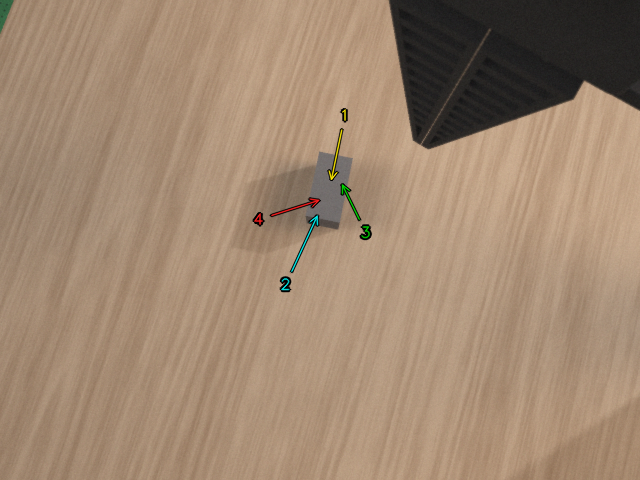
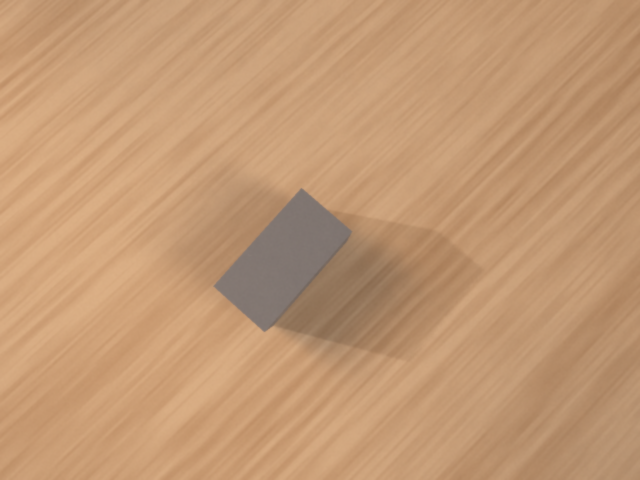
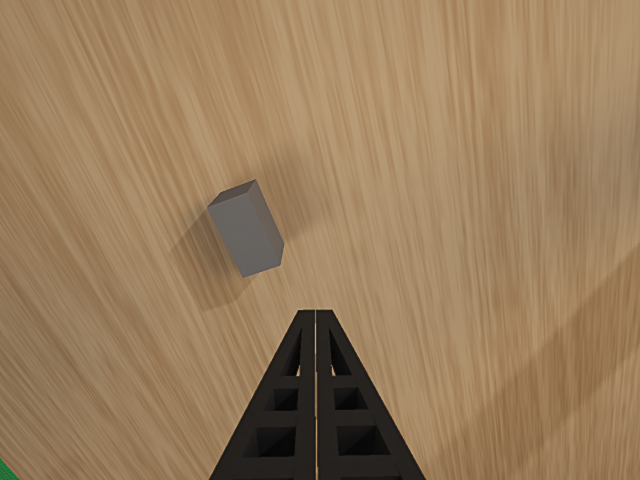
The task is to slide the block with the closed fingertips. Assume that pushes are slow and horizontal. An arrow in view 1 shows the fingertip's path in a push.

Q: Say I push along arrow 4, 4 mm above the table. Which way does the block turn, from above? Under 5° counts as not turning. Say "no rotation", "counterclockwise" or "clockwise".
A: counterclockwise
